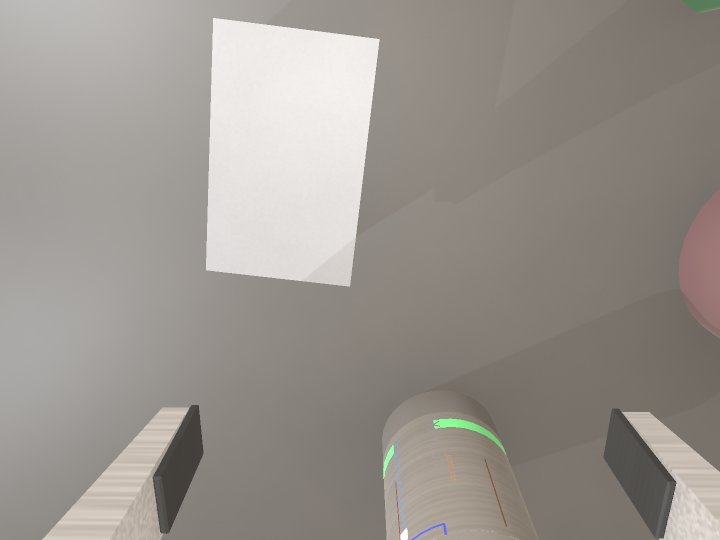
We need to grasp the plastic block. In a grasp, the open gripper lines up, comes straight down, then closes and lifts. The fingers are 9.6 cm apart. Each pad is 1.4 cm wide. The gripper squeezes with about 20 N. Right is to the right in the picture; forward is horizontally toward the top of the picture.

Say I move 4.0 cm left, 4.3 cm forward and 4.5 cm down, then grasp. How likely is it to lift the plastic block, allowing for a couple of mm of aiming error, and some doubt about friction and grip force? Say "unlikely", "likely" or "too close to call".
likely

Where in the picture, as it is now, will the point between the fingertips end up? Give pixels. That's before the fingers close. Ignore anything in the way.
(259, 212)
